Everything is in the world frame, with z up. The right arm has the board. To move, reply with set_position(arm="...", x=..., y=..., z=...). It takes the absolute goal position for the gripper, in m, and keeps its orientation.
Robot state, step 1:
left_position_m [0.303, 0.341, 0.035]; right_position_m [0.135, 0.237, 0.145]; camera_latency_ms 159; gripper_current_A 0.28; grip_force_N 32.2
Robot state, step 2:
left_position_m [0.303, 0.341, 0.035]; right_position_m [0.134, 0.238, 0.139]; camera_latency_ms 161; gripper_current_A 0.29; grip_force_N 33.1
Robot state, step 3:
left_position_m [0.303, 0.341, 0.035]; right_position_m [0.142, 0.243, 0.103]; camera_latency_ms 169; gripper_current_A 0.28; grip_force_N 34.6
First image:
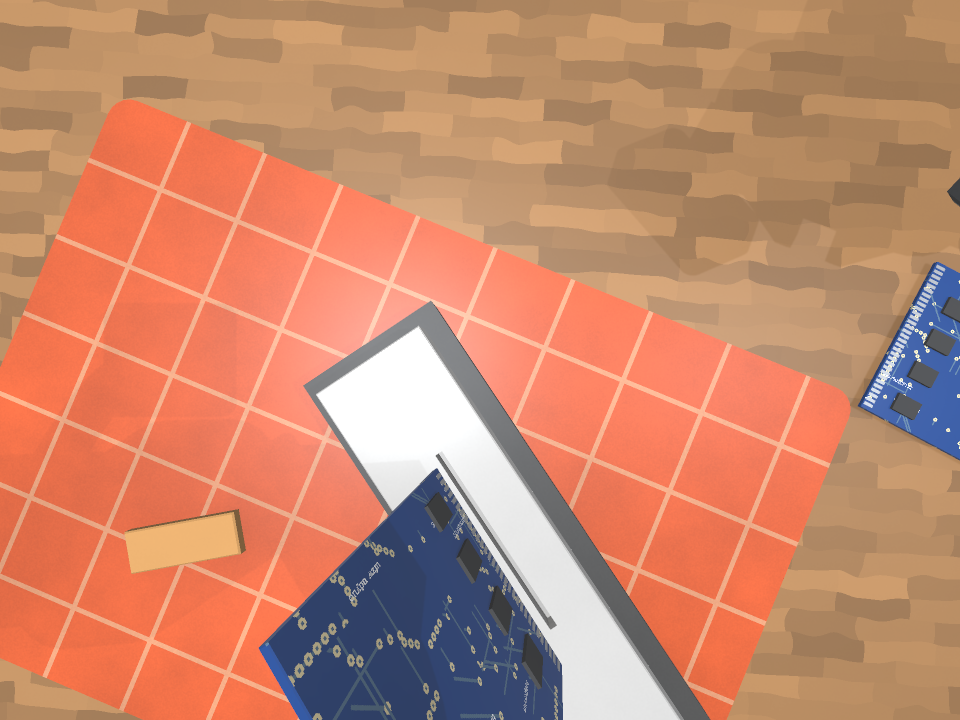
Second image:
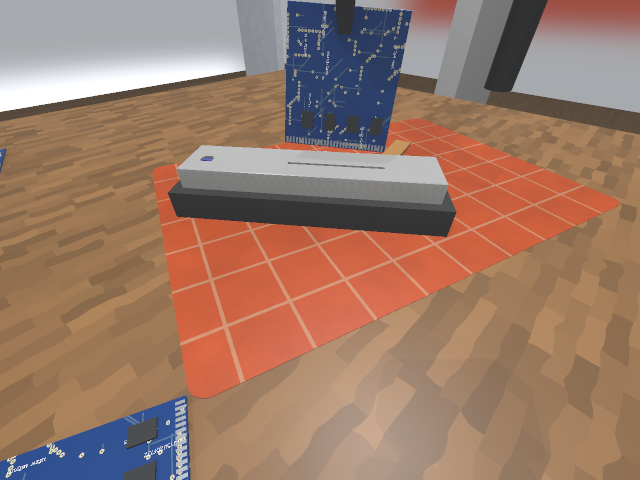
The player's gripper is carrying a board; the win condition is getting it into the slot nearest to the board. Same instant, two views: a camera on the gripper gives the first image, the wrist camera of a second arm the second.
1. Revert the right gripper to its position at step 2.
set_position(arm="right", x=0.134, y=0.238, z=0.139)
